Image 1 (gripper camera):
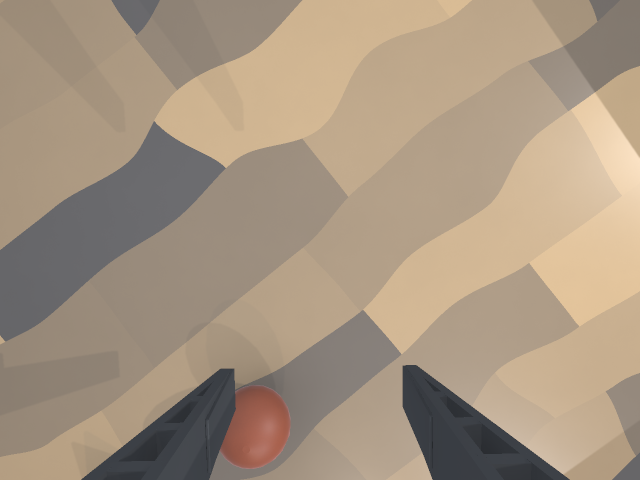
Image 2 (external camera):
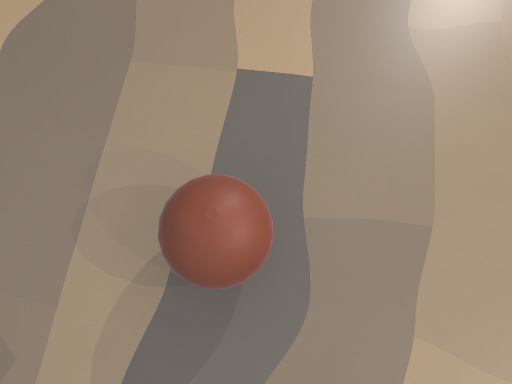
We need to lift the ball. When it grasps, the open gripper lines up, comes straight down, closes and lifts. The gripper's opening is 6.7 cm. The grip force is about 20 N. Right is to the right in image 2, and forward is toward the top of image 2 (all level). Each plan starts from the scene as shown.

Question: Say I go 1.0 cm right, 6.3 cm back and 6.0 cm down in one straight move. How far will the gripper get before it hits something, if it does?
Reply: All the way

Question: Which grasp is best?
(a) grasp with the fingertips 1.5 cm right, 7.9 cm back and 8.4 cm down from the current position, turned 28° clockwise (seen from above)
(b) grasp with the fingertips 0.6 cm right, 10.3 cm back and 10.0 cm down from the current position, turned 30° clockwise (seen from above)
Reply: (a)

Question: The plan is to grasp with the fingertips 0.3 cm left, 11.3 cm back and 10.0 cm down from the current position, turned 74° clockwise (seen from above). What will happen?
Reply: The fingers miss it, and close on air.

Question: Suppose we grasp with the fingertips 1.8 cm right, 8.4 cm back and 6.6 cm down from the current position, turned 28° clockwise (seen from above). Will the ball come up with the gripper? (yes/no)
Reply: no

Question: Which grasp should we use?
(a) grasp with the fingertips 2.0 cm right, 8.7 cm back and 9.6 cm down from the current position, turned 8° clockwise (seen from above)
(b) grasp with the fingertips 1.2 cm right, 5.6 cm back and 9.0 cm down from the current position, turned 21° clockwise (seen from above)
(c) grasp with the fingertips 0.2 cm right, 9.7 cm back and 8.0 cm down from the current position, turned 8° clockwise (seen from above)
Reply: (a)

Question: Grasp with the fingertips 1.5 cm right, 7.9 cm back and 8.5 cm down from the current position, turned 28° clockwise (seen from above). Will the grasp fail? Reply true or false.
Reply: false

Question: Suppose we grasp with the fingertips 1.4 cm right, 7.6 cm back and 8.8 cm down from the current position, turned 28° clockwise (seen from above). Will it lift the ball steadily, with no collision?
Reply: Yes.

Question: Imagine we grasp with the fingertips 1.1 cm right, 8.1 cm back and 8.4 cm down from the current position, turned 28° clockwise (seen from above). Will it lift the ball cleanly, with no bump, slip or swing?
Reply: Yes

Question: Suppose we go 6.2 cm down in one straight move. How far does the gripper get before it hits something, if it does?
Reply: All the way
